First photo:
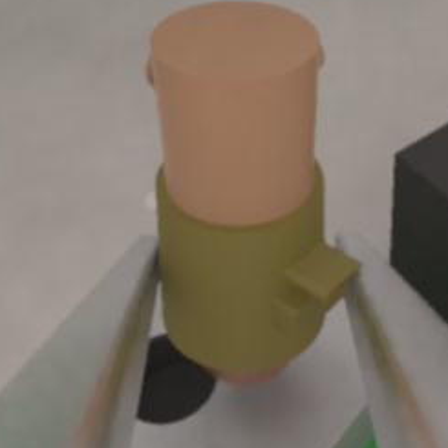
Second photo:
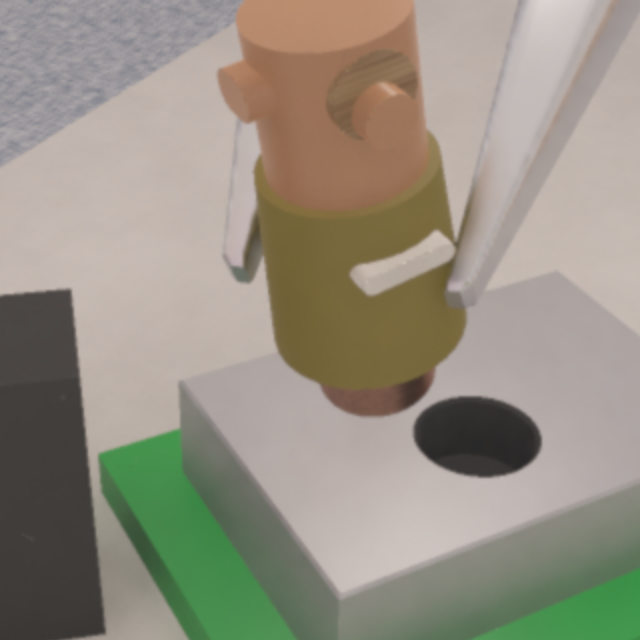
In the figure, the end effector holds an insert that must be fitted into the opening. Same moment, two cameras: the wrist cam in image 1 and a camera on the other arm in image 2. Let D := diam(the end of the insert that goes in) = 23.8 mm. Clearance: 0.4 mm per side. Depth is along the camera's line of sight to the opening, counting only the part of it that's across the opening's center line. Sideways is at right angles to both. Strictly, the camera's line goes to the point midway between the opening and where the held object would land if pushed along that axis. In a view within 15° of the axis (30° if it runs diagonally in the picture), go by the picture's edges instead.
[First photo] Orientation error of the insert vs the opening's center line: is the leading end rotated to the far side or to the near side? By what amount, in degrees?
Near side, 7.2°
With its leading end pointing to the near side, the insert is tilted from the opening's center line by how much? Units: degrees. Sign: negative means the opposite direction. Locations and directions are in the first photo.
7.2
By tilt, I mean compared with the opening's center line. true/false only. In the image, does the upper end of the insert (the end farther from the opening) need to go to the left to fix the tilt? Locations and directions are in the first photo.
true
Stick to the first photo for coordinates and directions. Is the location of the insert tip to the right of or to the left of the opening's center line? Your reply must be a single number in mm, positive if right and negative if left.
20.8
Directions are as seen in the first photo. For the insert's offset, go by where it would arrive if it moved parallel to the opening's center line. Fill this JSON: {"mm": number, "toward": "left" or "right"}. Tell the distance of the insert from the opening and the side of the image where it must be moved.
{"mm": 20.8, "toward": "left"}
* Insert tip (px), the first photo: (246, 348)
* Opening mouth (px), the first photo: (167, 376)
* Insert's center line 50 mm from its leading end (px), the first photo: (240, 191)
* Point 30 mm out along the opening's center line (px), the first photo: (140, 313)
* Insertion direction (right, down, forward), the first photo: [0.07, 0.62, 0.78]
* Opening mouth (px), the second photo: (477, 435)
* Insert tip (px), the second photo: (377, 377)
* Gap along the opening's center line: 9.3 mm
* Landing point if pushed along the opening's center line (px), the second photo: (376, 413)
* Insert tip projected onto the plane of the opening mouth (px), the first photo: (250, 367)
